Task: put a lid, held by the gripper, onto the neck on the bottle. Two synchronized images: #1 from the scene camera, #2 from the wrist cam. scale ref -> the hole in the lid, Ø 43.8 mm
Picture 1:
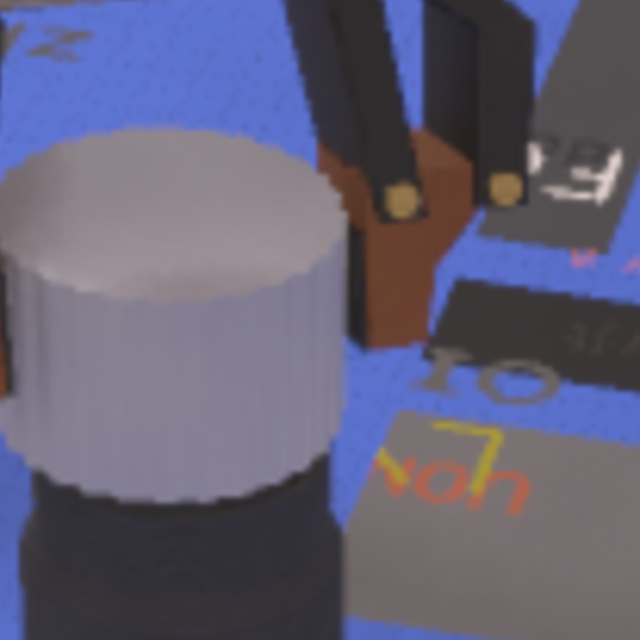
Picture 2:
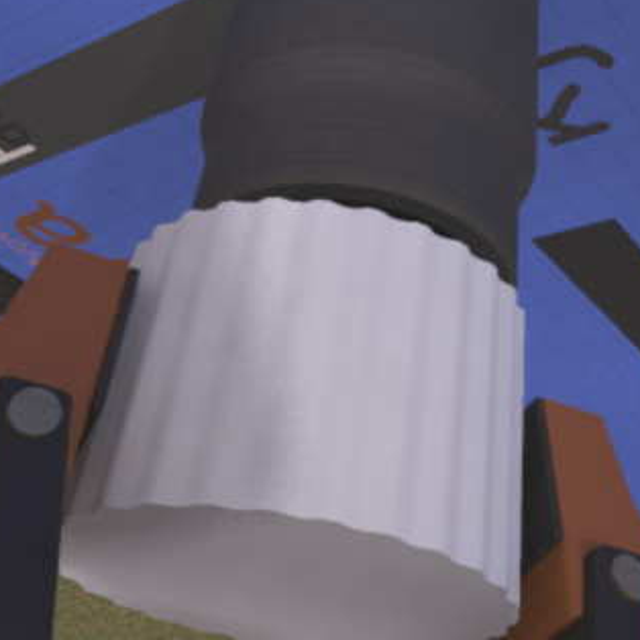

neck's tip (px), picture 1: (181, 434)
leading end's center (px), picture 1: (169, 408)
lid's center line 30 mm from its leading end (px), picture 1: (166, 221)
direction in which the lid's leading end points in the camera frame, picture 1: [-0.07, 0.78, 0.63]
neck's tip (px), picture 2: (348, 276)
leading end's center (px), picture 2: (325, 310)
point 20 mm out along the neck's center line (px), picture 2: (324, 432)
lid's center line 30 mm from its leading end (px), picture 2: (281, 574)
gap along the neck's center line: 5.1 mm
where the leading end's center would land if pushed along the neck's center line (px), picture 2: (331, 274)
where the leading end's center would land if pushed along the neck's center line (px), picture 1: (169, 439)
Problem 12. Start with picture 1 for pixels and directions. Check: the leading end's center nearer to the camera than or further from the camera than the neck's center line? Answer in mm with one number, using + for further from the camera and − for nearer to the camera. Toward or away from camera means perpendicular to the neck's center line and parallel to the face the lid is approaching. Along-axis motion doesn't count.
-1.4
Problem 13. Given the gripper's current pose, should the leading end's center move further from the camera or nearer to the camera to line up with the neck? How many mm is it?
further, 1.4 mm
